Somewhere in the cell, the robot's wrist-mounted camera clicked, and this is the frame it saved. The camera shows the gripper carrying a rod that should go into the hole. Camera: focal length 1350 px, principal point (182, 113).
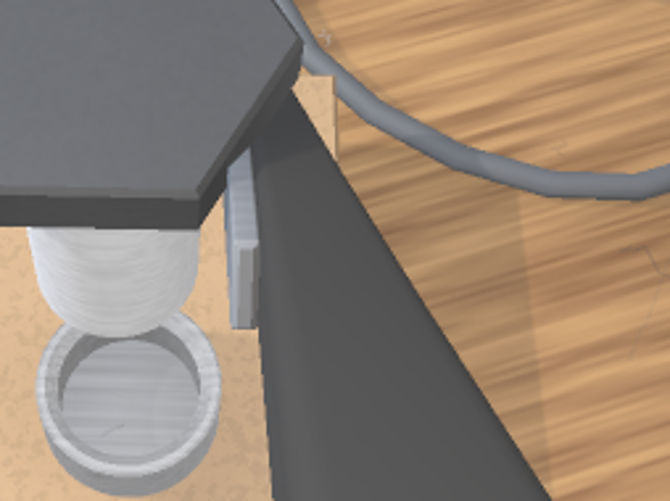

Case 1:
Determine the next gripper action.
It's lined up and straight, so push it straight in.

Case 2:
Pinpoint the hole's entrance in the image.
(128, 382)

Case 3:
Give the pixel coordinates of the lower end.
(117, 260)

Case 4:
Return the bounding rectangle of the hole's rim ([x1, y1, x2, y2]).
[56, 315, 200, 453]

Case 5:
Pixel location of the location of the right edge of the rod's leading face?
(197, 253)

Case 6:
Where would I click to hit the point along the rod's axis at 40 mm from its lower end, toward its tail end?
(99, 42)

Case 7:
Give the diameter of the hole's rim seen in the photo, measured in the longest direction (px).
144 px

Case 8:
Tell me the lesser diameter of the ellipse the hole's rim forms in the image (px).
137 px

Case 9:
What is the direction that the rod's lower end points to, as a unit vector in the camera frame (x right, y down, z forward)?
[-0.01, 0.51, 0.86]

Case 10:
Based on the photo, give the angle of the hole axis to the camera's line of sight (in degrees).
19°

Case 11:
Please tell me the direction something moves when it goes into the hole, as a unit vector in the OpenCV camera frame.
[-0.01, 0.50, 0.86]

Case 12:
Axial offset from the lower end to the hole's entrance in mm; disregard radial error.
37.6 mm

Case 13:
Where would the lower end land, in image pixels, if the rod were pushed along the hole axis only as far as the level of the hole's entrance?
(128, 383)
